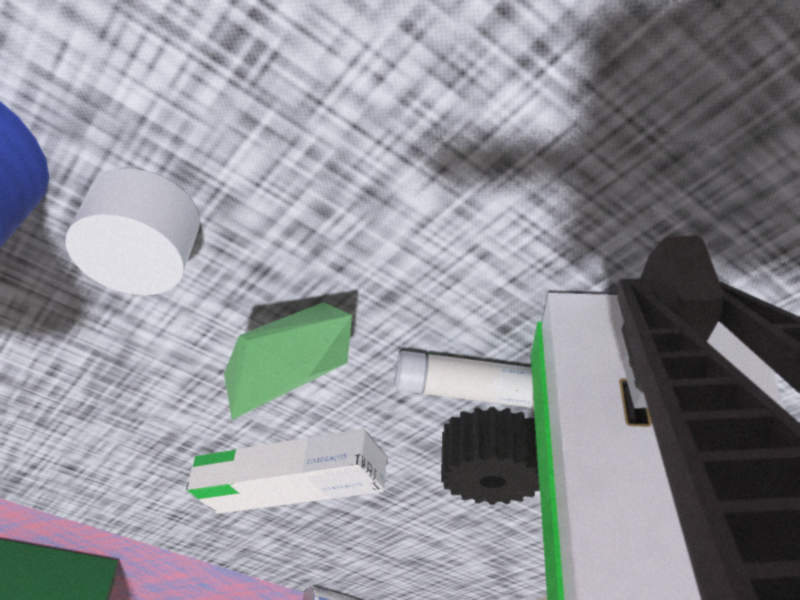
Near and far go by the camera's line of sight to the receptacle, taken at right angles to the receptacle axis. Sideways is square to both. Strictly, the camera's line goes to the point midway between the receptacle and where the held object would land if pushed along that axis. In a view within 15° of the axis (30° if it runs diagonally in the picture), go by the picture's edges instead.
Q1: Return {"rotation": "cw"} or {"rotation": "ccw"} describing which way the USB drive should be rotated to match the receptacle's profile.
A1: {"rotation": "cw"}
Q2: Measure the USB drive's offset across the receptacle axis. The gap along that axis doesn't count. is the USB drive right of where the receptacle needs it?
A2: no
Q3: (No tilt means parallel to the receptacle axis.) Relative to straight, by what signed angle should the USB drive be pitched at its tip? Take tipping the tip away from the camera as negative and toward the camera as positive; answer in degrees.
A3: +5.6°
